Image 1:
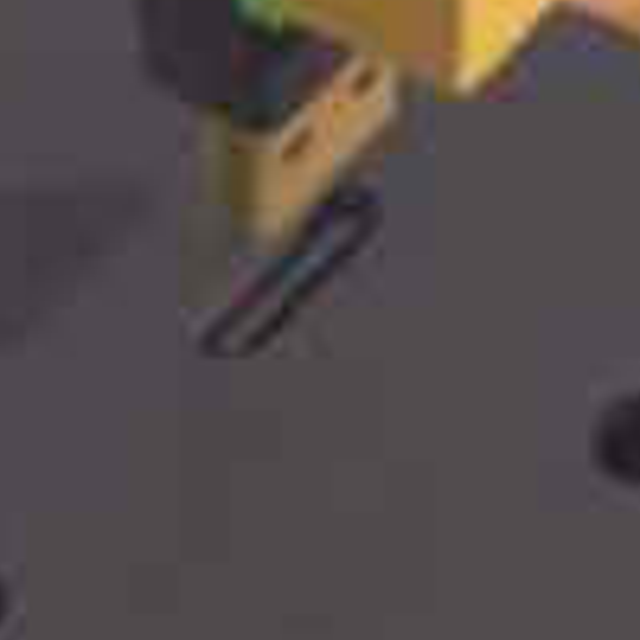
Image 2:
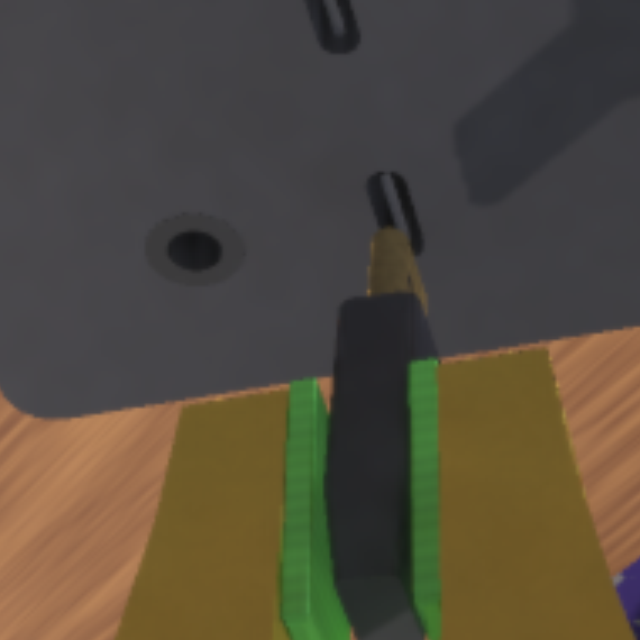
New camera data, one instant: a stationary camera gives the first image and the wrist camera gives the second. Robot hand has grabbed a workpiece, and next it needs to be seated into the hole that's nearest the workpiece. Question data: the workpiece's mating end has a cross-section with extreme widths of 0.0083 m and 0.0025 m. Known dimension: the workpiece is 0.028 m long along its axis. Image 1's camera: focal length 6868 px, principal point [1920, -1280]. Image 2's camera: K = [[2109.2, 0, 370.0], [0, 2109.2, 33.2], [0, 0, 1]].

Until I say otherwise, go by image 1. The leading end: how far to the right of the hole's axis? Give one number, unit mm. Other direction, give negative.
0.8

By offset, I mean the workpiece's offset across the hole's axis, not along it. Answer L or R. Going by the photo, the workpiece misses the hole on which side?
R

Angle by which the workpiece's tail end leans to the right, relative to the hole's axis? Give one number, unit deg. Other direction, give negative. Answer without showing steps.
2.7

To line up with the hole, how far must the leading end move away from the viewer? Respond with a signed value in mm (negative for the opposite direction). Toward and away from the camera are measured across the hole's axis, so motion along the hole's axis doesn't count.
-0.9

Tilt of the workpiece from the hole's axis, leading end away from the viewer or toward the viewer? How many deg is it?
1.7° away
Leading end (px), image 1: [302, 165]
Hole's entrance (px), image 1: [287, 269]
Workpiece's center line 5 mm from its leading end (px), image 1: [300, 61]
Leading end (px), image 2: [399, 267]
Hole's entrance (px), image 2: [395, 215]
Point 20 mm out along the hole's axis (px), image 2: [398, 437]
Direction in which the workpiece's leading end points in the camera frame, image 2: [0.05, -0.64, 0.77]
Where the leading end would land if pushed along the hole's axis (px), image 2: [399, 228]
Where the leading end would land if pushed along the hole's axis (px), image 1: [310, 246]
